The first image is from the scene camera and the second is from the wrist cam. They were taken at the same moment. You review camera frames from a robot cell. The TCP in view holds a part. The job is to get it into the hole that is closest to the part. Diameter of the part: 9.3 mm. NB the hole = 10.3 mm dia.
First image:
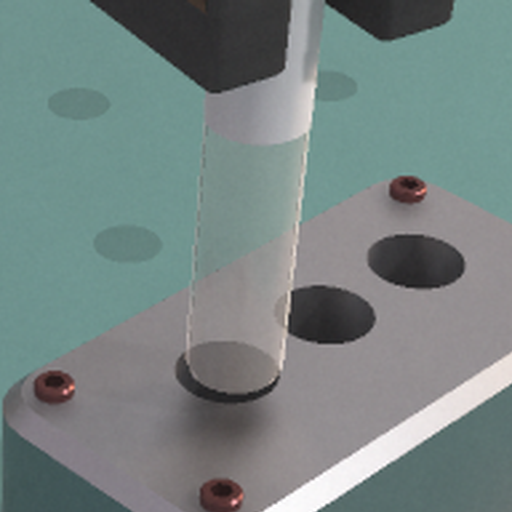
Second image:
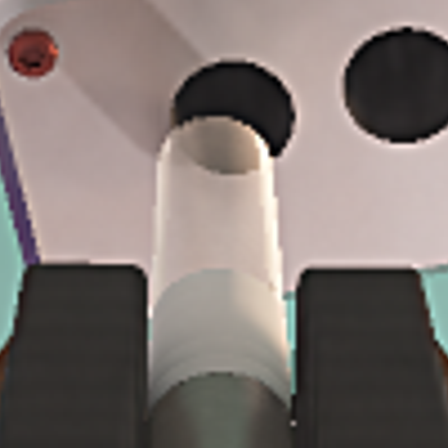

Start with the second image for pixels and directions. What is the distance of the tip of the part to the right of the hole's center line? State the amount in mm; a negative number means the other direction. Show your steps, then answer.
Tip at (214, 164), hole at (232, 118)
Gap along the axis ≈ 2.9 mm
Pushed straight in, it lands at (214, 149)
Its miss has a component of 19.7 px to the left
Scale that way ≈ 12.12 px/mm
Offset = 19.7 / 12.12 = 1.6 mm
Final answer: -1.6
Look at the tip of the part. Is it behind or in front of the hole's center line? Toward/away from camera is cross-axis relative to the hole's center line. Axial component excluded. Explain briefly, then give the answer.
The second image: tip at (214, 164), hole at (232, 118)
The first image: tip at (233, 367), hole at (227, 371)
Let g be the gap along the axis, d the offset away from the second image's camera, and s the offset to the right in the second image
s ≈ -1.6 mm
In the second image it looks 3.6 mm out along the axis: 0.4 g + 0.92 d + 0.01 s = 3.6
In the first image it looks 0.5 mm out along the axis: 0.81 g - 0.45 d + 0.38 s = 0.5
Solving: g = 2.9 mm, d = 2.7 mm
Final answer: behind
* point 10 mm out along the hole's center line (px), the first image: (235, 285)
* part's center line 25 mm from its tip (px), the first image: (255, 135)
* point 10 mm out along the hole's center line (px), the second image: (235, 169)
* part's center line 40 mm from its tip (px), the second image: (220, 436)
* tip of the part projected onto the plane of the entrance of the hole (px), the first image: (231, 391)
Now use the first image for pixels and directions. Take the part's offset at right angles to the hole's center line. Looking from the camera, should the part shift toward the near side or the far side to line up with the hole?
Far side
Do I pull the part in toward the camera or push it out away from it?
Push it out away from the camera, 3.1 mm.
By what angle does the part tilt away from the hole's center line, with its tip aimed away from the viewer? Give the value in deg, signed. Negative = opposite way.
0
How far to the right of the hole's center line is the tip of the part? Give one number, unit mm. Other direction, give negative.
0.6
